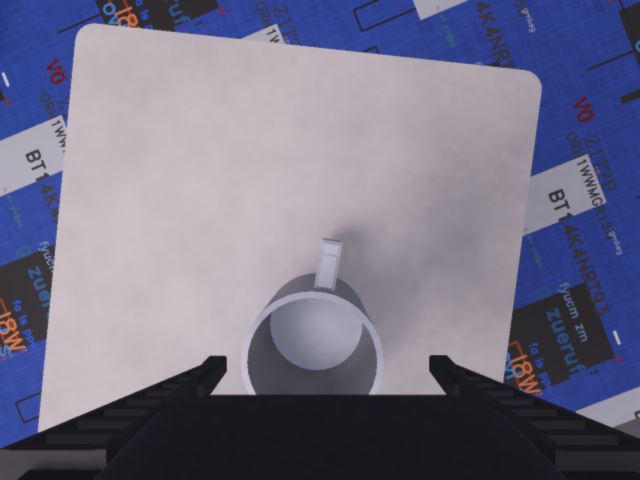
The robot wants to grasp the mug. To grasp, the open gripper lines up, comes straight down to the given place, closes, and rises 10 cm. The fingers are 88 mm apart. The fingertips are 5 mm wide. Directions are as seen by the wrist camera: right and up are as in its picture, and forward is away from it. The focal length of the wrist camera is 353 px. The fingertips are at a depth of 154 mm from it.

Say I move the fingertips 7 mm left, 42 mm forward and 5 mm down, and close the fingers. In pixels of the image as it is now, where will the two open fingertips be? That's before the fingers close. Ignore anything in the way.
(235, 346) and (393, 345)

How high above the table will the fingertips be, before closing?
75 mm

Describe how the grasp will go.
It's held firmly, and lifts cleanly.

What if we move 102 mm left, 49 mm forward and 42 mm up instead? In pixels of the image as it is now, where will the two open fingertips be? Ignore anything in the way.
(73, 261) and (224, 260)
